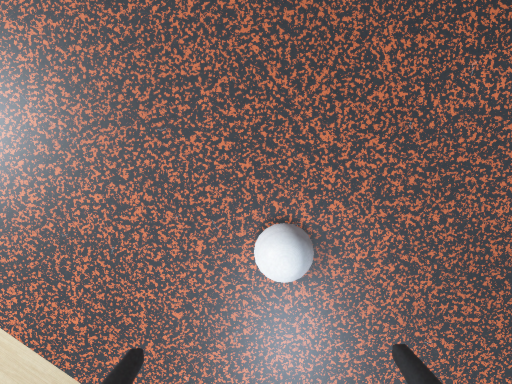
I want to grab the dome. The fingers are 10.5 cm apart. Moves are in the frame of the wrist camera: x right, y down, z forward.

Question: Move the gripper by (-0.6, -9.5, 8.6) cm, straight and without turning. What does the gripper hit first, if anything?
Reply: Nothing
